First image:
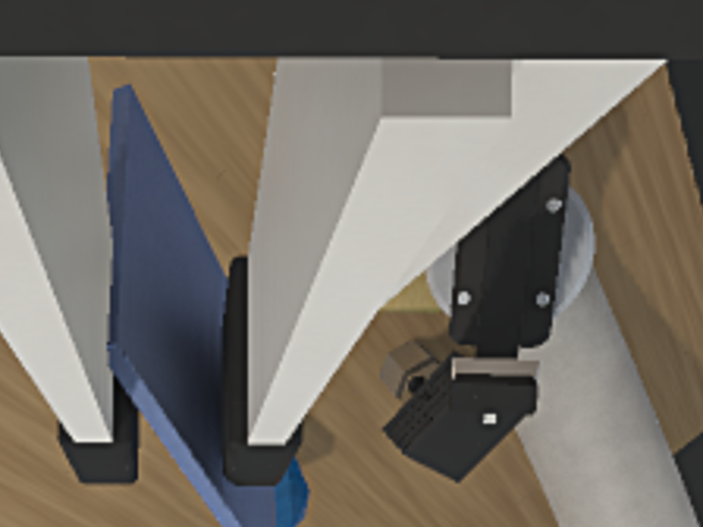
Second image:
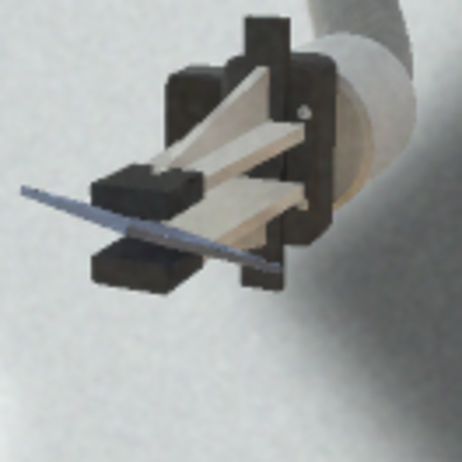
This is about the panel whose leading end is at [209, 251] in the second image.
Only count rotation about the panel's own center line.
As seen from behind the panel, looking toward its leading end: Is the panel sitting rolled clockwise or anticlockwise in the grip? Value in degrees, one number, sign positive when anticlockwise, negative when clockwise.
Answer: 23
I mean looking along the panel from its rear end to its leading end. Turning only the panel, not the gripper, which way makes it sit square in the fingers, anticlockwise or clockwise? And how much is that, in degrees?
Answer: clockwise, 23°
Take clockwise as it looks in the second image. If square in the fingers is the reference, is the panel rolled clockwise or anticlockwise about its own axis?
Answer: clockwise
